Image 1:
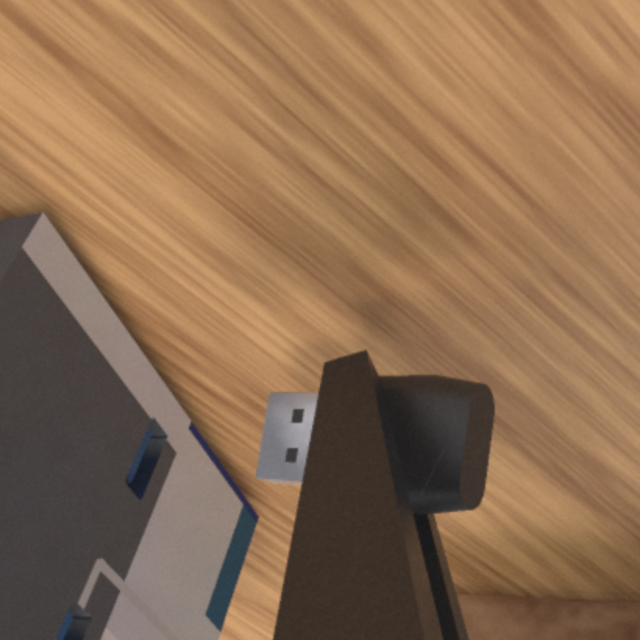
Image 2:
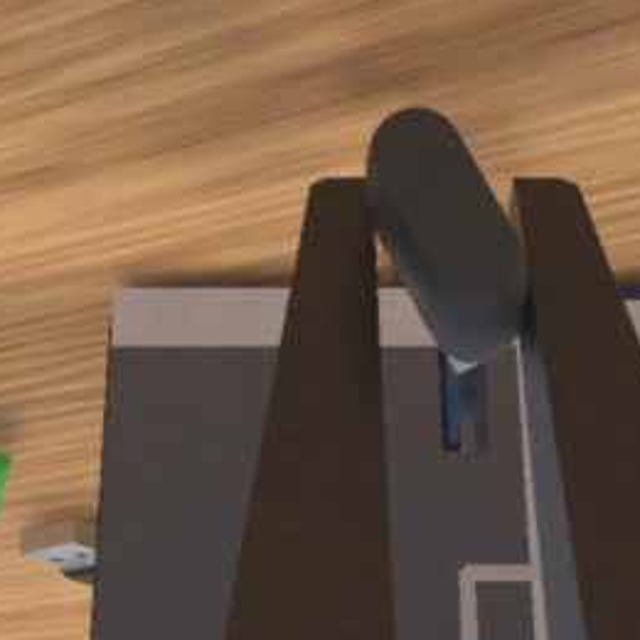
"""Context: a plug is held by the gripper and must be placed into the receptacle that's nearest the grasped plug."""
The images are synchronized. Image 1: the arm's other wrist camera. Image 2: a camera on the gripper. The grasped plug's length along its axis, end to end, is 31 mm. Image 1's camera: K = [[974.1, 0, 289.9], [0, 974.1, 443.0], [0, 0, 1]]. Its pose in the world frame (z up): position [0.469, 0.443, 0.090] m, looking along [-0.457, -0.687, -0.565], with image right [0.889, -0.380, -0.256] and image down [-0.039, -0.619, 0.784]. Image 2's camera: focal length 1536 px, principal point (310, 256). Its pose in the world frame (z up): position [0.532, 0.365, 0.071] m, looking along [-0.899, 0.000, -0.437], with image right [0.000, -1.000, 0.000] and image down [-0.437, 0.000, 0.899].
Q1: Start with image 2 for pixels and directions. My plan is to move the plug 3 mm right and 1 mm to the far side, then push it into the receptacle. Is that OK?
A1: No. Tilt the plug's back end 3° right and 11° to the far side, pivoting on its leading end. Roll it 26° clockwise, as seen from its back end. Then make that move, and guide it straight in.
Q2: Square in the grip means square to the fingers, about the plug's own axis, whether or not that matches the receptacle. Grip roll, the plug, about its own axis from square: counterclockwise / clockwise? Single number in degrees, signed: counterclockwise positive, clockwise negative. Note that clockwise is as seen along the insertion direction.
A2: 27
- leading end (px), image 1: (271, 437)
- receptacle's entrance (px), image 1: (147, 458)
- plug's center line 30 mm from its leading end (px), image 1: (469, 446)
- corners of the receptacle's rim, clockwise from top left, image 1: (153, 416), (168, 436), (140, 501), (124, 482)
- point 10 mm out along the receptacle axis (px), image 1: (203, 456)
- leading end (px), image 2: (447, 306)
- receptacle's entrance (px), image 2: (463, 395)
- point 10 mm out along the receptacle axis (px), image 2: (472, 358)
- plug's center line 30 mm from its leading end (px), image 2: (443, 203)
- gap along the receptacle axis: 23 mm
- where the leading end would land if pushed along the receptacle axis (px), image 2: (429, 395)
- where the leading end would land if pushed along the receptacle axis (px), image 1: (135, 444)
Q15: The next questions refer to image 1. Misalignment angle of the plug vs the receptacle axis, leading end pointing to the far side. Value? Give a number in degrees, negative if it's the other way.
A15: 10
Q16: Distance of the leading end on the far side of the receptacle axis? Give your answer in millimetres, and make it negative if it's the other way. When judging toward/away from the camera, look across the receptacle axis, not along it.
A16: -3
